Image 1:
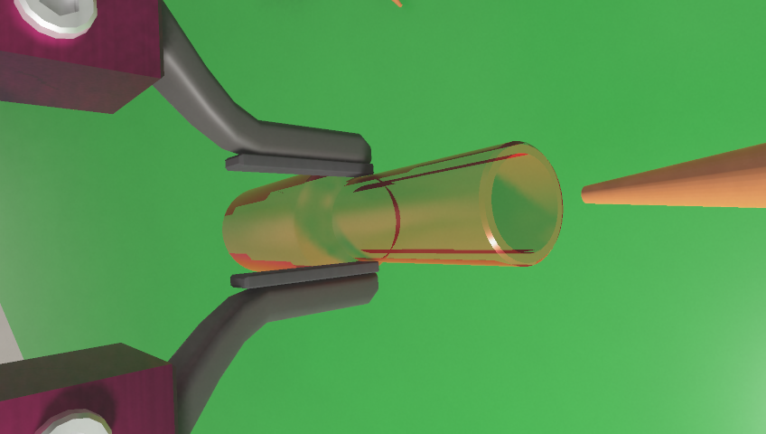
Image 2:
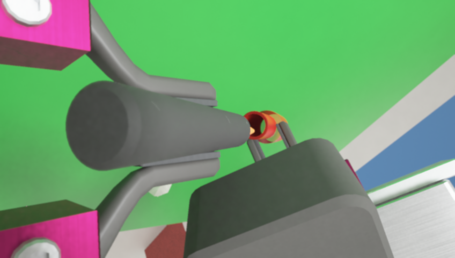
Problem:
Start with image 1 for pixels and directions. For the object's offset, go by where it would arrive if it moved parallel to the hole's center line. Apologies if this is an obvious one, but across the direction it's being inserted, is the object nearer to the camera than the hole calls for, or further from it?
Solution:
nearer

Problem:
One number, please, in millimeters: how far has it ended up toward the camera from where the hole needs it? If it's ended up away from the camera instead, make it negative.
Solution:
+2.9 mm

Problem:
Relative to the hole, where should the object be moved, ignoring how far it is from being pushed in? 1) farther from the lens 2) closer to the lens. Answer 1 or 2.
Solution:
1
